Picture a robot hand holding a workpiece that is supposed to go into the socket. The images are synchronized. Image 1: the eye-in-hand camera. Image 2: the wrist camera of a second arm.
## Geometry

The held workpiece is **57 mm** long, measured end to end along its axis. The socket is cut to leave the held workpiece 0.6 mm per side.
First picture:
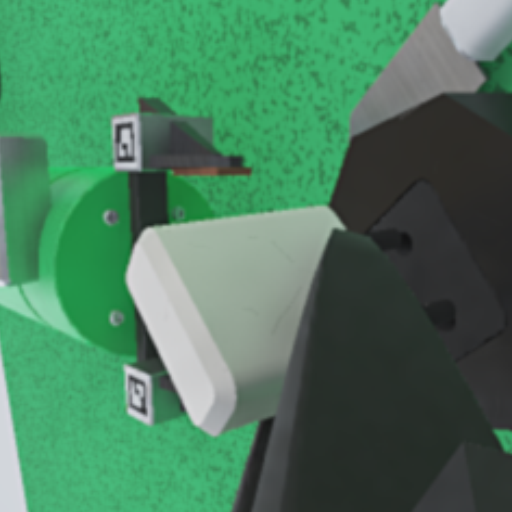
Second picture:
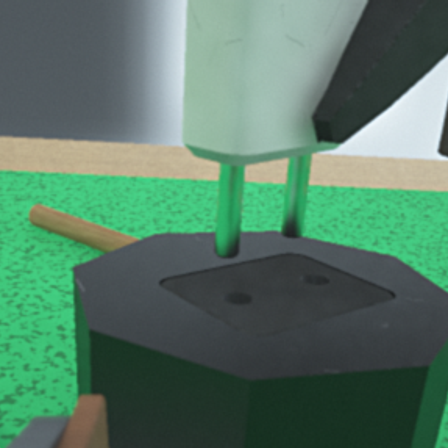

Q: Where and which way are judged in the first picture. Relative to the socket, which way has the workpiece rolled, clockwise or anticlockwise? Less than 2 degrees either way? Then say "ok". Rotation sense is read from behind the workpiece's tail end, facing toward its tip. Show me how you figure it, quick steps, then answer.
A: Across its tip, its midline runs from (390, 231) to (455, 317)
Matched to the socket, that would run from (395, 225) to (449, 323)
So it's rolled about 10° anticlockwise
Answer: anticlockwise
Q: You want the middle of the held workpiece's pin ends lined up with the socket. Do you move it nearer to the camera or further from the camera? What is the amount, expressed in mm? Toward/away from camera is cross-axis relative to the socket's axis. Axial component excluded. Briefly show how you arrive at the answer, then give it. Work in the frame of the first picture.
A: The first picture: tip at (421, 272), socket at (423, 280)
The second picture: tip at (260, 245), socket at (278, 288)
Let g be the gap along the axis, d the offset away from the first picture's camera, and s the offset downward in the first picture
s ≈ -1.7 mm
In the first picture it looks 0.0 mm out along the axis: 0.69 g + 0.73 d + 0.01 s = 0.0
In the second picture it looks 7.6 mm out along the axis: 0.94 g - 0.32 d + 0.15 s = 7.6
Solving: g = 6.3 mm, d = -6.0 mm
Answer: 6.0 mm further
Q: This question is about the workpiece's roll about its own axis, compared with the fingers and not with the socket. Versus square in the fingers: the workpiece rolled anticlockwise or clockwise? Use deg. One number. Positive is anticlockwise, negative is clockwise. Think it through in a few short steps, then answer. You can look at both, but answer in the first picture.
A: Across its tip, its midline runs from (390, 231) to (455, 317)
Square in the fingers, that would run from (385, 238) to (460, 310)
So it's rolled about 10° clockwise
Answer: -10
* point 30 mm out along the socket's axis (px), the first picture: (314, 307)
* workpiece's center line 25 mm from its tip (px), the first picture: (326, 294)
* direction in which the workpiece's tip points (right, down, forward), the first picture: [0.81, -0.17, 0.57]
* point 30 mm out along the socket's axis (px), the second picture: (296, 115)
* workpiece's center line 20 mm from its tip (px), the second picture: (270, 132)
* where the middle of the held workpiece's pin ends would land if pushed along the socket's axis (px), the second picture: (257, 277)
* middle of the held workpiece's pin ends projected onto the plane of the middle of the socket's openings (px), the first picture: (442, 268)
